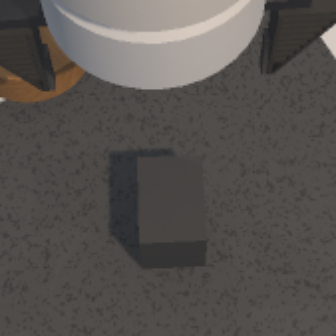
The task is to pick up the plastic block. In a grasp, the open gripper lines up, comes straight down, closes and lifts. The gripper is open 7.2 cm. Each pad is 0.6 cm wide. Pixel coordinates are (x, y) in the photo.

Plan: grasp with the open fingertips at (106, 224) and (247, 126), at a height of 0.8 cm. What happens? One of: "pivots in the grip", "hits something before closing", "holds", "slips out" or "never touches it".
slips out
